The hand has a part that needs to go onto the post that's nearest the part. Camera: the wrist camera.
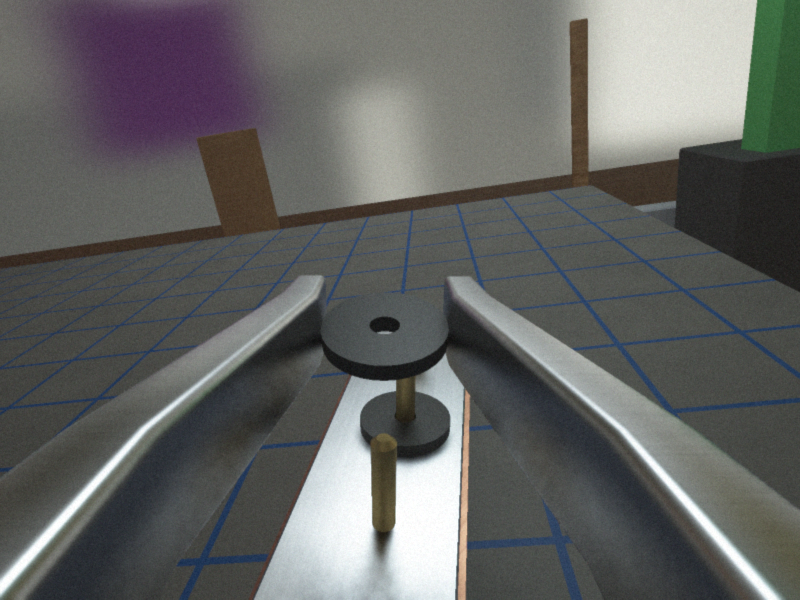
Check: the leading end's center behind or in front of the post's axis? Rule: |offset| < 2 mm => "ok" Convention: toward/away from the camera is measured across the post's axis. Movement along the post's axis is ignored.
Behind
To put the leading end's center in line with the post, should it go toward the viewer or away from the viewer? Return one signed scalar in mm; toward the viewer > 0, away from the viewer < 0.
13.4
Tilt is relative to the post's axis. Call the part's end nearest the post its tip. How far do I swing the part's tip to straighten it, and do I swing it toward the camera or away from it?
8°, toward the camera
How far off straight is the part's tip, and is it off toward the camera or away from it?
8°, away from the camera
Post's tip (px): (383, 437)
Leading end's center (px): (384, 340)
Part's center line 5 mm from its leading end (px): (384, 326)
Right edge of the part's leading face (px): (447, 339)
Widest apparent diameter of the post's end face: 14 px
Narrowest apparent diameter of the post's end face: 9 px
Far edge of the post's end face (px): (383, 433)
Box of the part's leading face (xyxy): [322, 306, 447, 381]
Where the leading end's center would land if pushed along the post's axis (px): (384, 410)
